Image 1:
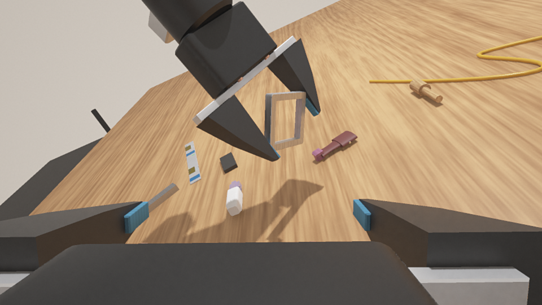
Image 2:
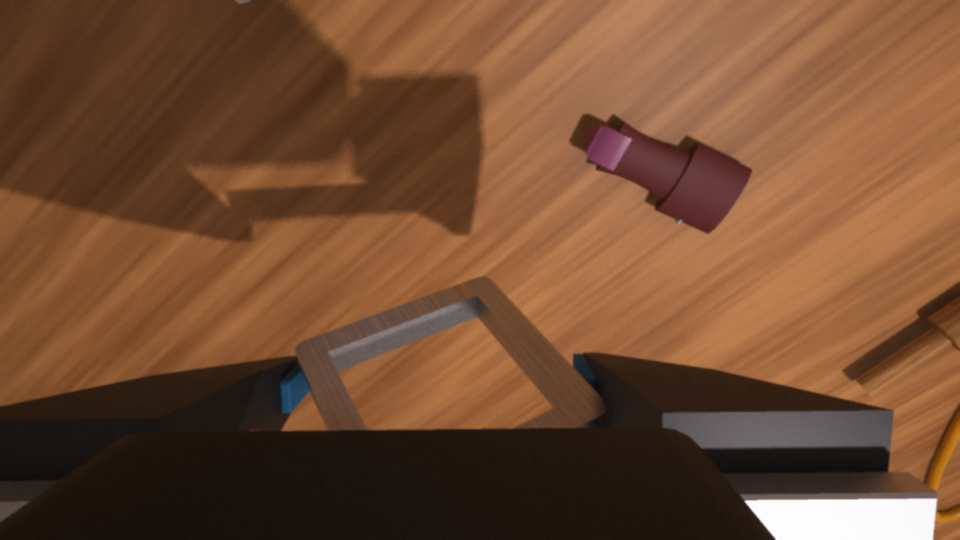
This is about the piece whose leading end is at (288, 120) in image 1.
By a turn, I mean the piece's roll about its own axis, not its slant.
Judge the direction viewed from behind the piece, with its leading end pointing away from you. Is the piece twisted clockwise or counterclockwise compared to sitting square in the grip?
counterclockwise

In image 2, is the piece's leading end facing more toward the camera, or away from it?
away

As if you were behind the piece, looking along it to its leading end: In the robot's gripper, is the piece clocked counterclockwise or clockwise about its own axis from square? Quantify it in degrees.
counterclockwise, 30°

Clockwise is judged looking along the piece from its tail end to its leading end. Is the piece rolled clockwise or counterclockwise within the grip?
counterclockwise

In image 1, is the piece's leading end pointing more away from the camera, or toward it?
toward
